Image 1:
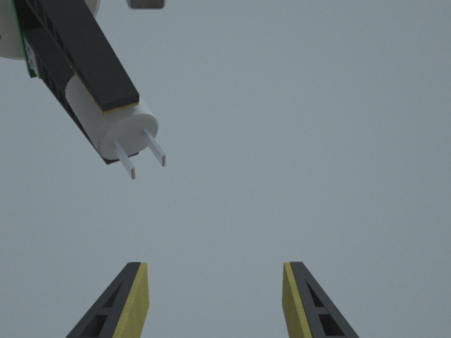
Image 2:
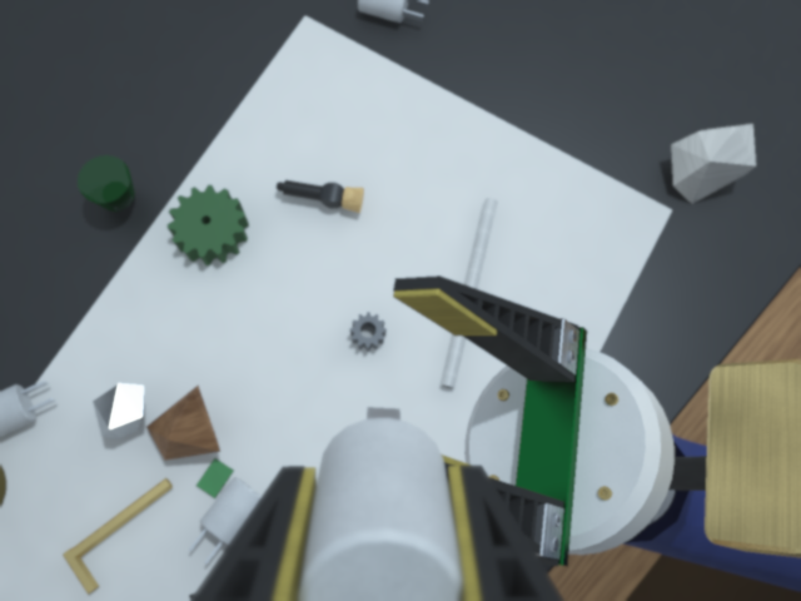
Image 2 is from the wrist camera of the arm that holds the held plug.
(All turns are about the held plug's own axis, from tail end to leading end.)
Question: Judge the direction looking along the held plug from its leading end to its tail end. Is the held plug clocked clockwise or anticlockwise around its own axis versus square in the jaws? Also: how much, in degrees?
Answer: anticlockwise, 4.3°
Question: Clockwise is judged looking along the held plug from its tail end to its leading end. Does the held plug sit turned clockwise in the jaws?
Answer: yes
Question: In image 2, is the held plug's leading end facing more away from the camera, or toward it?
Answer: away
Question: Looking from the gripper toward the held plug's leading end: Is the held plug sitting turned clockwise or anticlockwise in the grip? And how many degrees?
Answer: clockwise, 4.3°
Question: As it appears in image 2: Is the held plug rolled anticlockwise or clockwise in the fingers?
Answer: clockwise
